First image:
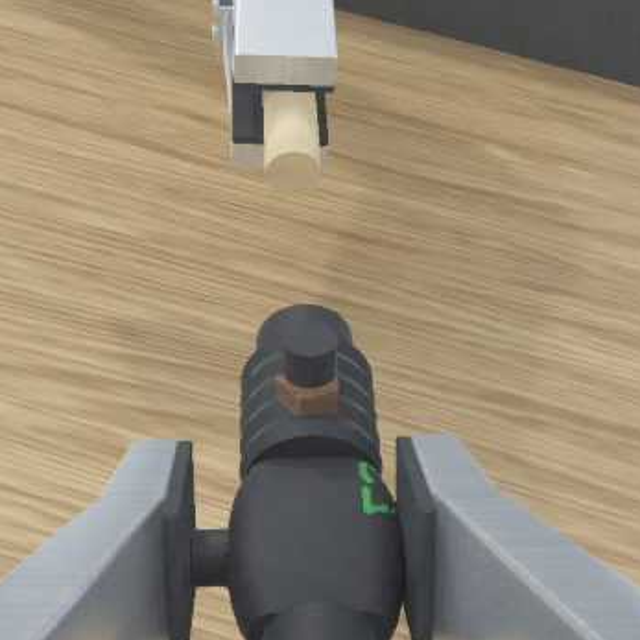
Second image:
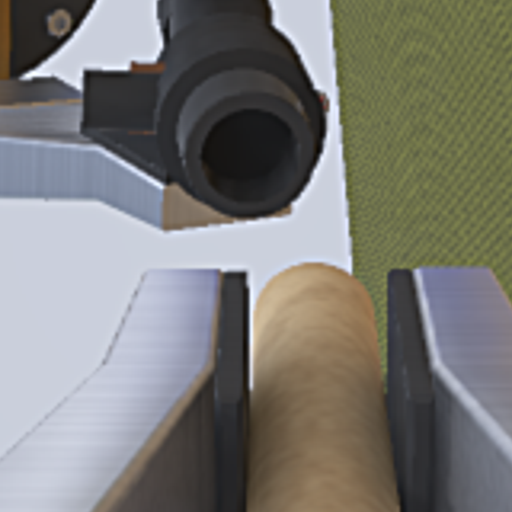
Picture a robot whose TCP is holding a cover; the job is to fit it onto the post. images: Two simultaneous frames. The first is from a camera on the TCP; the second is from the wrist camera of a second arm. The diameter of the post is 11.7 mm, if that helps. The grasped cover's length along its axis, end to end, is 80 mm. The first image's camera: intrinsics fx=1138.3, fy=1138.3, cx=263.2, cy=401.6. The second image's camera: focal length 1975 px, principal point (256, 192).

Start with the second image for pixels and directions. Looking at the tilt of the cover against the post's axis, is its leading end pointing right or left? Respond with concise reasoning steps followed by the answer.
Leading end at (250, 156)
50 mm back along its center line: (217, 56)
If it were straight, that would be at (255, 60)
The difference has a component of 37.4 px left
At about 6.82 px/mm, that's 37.4 / 6.82 = 5.5 mm
Its back end leans asin(5.5 / 50) = 6° that way, so its leading end points right
Answer: right
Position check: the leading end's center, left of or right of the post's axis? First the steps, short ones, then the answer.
Leading end at (250, 156), post at (313, 319)
Gap along the axis ≈ 54.5 mm
Pushed straight on, it lands at (242, 316)
Its miss has a component of 71.6 px left
Scale that way ≈ 10.41 px/mm
Offset = 71.6 / 10.41 = 6.9 mm
Answer: left
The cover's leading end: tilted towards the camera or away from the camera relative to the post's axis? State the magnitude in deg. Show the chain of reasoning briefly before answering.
Leading end at (250, 156)
50 mm back along its center line: (217, 56)
If it were straight, that would be at (255, 60)
The difference has a component of 4.8 px towards the camera
At about 6.65 px/mm, that's 4.8 / 6.65 = 0.7 mm
Its back end leans asin(0.7 / 50) = 1° that way, so its leading end points away from the camera
Answer: 1° away
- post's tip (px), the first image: (293, 174)
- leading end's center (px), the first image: (304, 340)
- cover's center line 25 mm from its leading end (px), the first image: (309, 443)
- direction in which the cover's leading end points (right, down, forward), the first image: [-0.01, -0.68, 0.73]
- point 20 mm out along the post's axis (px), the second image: (310, 251)
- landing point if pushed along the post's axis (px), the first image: (293, 147)
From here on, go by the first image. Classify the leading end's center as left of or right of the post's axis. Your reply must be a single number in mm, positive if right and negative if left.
0.4
